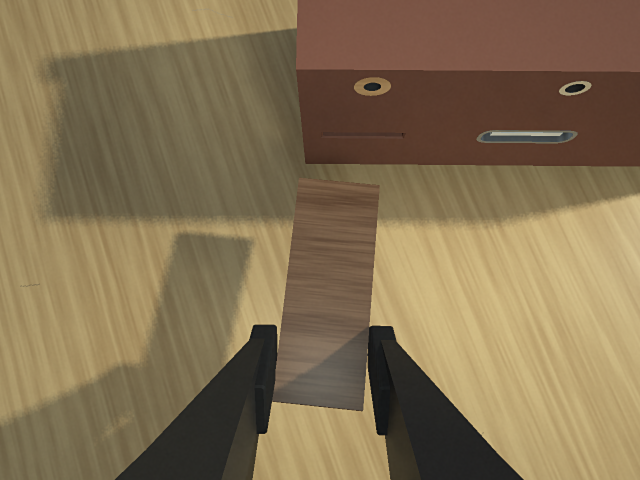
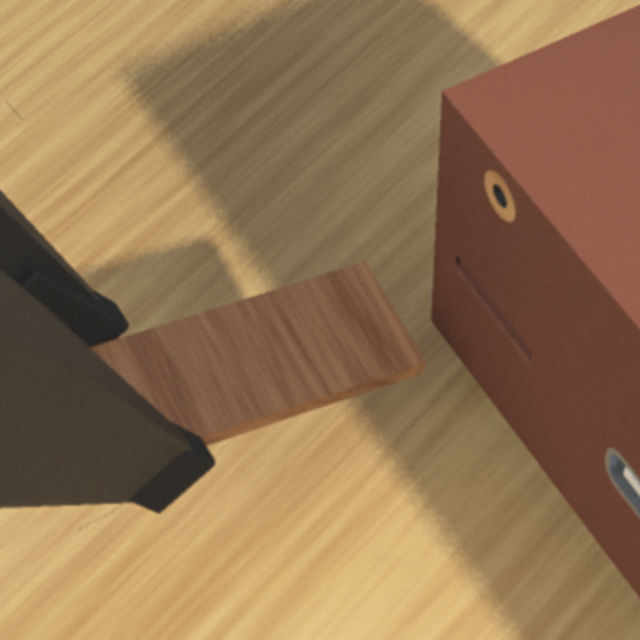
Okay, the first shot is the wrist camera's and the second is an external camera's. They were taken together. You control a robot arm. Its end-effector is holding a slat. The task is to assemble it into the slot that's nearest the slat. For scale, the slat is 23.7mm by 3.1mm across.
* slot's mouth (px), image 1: (362, 135)
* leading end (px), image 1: (339, 183)
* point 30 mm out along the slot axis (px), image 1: (363, 233)
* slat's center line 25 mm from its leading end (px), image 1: (331, 265)
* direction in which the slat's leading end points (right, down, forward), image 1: [0.10, -0.96, 0.27]
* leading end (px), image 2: (395, 315)
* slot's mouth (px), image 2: (490, 307)
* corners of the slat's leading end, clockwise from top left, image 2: (366, 260), (426, 361), (425, 372), (364, 272)
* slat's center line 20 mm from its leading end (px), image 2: (287, 350)
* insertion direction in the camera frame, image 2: [0.88, -0.40, 0.27]
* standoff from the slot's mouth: 14.7 mm
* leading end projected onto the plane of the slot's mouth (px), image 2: (468, 281)
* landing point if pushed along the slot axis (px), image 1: (339, 136)

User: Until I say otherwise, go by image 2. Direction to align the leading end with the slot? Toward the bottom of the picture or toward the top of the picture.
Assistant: down

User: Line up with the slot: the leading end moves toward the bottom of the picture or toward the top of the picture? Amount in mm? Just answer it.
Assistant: 5.6 mm down

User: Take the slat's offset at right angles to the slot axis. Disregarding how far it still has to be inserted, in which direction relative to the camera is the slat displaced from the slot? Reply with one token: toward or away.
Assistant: away

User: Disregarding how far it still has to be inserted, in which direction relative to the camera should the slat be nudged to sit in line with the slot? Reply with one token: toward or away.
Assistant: toward

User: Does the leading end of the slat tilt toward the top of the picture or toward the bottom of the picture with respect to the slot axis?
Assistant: down

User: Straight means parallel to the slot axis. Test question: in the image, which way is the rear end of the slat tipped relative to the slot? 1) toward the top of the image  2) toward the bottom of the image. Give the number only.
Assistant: 1
